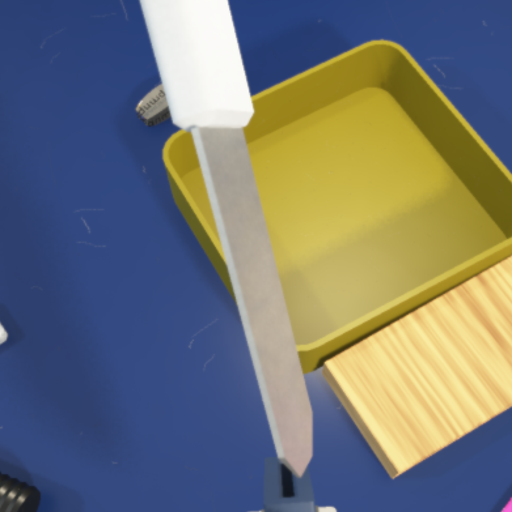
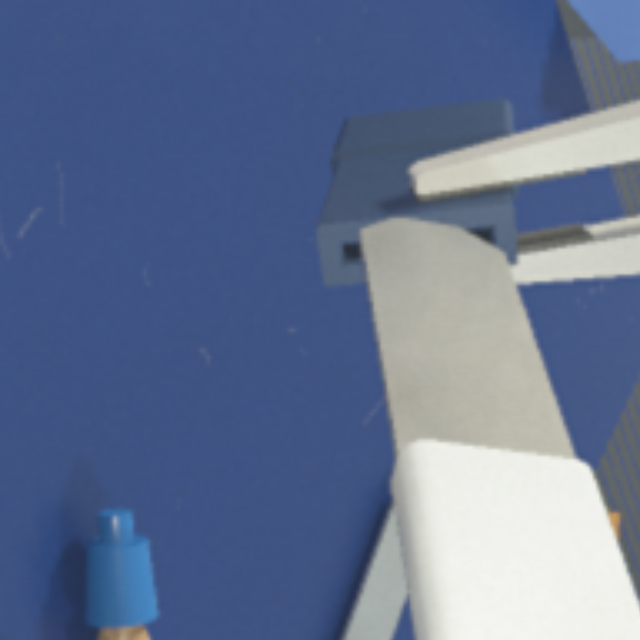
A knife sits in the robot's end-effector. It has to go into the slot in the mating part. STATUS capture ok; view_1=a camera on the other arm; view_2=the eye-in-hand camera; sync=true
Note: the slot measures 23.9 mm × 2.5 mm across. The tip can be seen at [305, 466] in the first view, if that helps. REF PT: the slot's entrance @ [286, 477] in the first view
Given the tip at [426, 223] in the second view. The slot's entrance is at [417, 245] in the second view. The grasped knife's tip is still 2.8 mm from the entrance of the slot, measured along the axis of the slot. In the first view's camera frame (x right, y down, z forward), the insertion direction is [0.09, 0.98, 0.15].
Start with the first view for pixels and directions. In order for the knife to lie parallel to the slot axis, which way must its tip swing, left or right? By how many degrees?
Left, 9.2 degrees
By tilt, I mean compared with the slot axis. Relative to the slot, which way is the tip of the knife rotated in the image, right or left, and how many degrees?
Right, 9.2 degrees
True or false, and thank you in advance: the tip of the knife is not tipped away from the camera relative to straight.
False
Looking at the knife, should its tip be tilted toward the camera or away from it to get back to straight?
toward
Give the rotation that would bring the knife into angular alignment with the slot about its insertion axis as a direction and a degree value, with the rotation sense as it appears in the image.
anticlockwise 19.3 deg
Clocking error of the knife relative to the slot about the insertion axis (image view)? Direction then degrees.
CW 19.3 deg
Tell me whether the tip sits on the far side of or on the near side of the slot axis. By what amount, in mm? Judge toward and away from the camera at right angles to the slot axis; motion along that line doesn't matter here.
Near side, 2.0 mm
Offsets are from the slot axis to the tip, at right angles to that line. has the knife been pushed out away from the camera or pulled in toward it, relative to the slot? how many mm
pulled in toward the camera, 2.0 mm
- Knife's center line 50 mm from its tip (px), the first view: [247, 242]
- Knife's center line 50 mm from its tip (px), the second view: [467, 381]
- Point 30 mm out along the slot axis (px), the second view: [410, 305]
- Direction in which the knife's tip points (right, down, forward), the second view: [-0.12, -0.52, 0.84]
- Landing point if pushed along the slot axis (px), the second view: [427, 219]
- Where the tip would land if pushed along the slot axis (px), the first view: [305, 478]
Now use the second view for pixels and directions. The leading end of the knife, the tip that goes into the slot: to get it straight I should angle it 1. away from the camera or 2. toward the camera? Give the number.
1
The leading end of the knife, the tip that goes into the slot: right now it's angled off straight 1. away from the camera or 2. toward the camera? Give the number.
2
